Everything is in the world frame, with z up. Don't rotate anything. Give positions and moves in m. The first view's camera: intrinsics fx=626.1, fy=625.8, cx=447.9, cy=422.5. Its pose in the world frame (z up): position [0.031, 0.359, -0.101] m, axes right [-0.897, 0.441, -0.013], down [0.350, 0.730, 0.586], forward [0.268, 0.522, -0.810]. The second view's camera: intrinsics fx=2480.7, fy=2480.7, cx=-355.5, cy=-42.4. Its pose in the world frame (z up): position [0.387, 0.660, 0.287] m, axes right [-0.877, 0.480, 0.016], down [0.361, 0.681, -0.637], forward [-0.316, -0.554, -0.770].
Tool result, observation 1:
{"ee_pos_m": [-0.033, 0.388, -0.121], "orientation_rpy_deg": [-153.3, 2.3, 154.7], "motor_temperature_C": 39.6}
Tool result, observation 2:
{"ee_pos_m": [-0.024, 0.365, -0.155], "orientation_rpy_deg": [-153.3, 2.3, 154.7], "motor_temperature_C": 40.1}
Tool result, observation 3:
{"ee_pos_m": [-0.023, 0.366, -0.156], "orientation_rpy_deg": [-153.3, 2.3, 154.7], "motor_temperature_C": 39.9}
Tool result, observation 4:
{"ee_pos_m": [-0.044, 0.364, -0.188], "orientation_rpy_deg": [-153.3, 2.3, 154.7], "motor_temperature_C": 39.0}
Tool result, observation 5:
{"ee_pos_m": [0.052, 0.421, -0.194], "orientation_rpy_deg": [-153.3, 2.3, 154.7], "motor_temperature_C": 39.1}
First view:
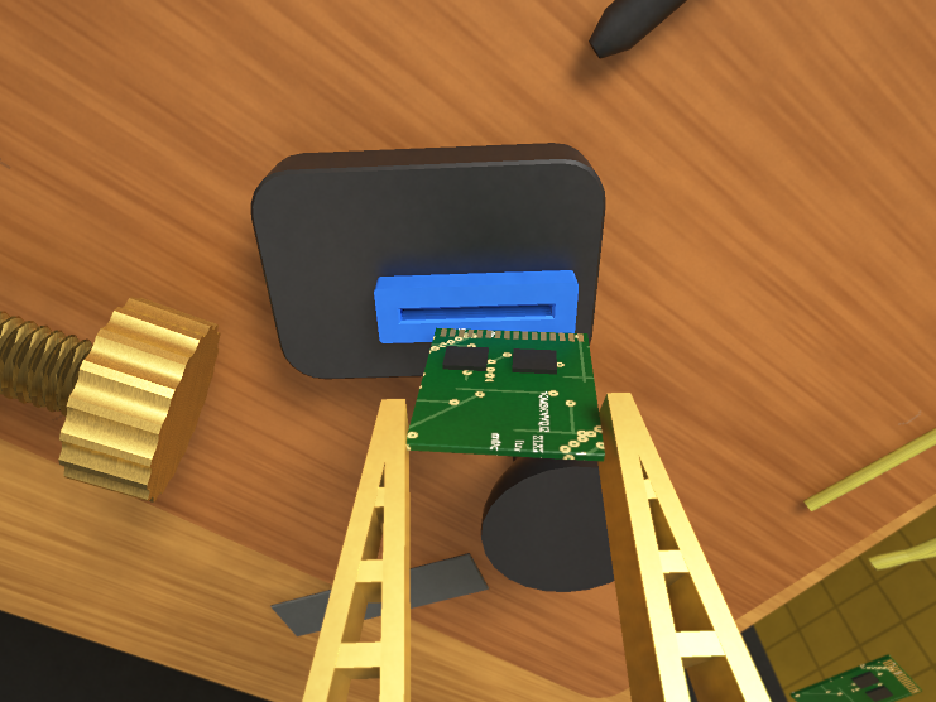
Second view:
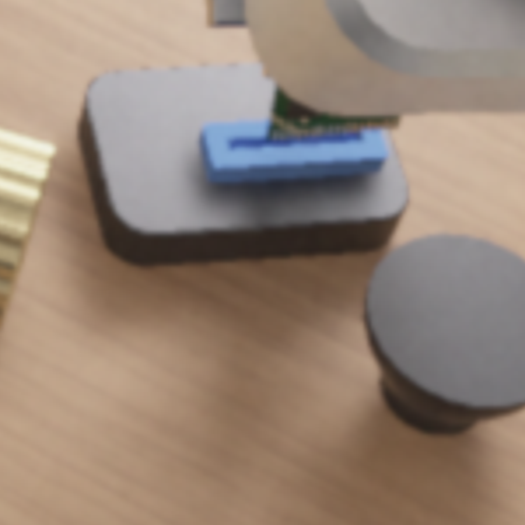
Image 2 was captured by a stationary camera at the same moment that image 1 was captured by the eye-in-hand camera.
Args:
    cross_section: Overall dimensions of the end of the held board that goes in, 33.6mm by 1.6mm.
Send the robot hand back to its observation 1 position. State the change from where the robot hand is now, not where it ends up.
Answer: [-0.085, -0.033, 0.073]

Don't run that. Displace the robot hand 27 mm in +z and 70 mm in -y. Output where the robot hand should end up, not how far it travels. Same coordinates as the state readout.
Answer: [0.052, 0.351, -0.167]
